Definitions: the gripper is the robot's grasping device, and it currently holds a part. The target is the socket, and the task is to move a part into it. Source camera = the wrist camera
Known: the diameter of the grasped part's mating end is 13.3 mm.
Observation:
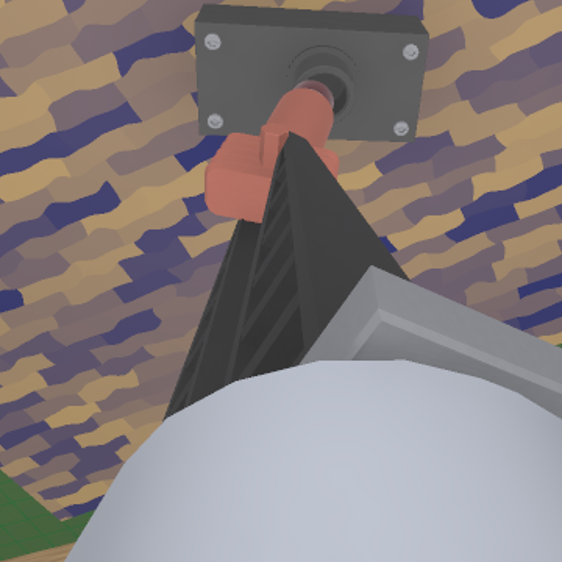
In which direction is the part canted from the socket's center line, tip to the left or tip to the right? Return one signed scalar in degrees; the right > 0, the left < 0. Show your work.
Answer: Tip at (312, 100)
50 mm back along its center line: (272, 182)
If it were straight, that would be at (317, 181)
The difference has a component of 45.2 px to the left
At about 4.32 px/mm, that's 45.2 / 4.32 = 10.5 mm
Its tail end leans asin(10.5 / 50) = 12° that way, so its tip points to the right
Final answer: +12

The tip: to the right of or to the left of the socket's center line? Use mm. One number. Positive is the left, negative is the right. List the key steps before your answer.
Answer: Tip at (312, 100), socket at (324, 96)
Gap along the axis ≈ 1.5 mm
Pushed straight in, it lands at (312, 98)
Its miss has a component of 12.3 px to the left
Scale that way ≈ 3.31 px/mm
Offset = 12.3 / 3.31 = 3.7 mm
Final answer: +3.7

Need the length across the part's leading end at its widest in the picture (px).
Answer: 42 px

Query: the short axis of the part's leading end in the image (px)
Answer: 38 px

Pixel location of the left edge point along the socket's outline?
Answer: (301, 98)

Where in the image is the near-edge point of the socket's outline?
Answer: (322, 75)

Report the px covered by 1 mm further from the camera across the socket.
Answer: 3.1

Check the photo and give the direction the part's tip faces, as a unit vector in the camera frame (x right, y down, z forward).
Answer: [0.14, -0.50, 0.85]
